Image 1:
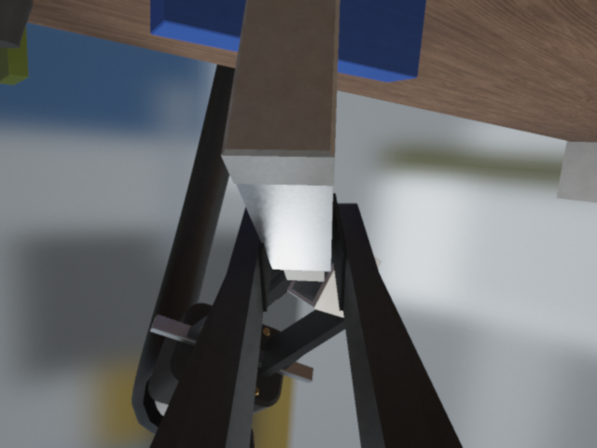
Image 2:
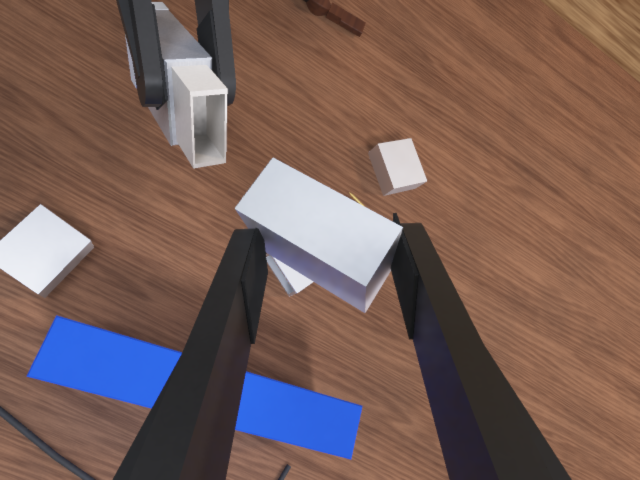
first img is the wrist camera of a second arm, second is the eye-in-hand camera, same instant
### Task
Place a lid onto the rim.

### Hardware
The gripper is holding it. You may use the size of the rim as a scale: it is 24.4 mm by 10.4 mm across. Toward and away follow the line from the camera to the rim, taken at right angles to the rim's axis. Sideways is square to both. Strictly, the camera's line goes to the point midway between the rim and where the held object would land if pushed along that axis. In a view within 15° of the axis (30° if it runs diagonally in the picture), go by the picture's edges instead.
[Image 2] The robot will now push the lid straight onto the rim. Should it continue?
No. Tilt the lid's rear end 22 deg left and 18 deg towards the camera, pivoting on its leading end. Roll it 30 deg clockwise, as seen from its rear end. Shift the lid 3.4 mm towards the camera. Then push it straight on.
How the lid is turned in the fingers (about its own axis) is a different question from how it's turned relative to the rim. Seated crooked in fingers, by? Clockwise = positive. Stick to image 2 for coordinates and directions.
-6°
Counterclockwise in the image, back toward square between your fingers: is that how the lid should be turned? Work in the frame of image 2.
No
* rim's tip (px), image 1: (307, 240)
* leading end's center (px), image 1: (317, 265)
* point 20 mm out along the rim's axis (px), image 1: (310, 260)
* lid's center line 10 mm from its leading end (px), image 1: (329, 271)
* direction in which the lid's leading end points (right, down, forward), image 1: [-0.53, -0.32, -0.78]
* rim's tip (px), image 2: (209, 130)
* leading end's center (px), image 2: (266, 208)
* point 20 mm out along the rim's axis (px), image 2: (236, 167)
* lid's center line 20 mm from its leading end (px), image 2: (334, 247)
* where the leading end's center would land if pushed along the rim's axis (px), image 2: (215, 138)
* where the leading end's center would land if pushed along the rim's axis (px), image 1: (314, 231)
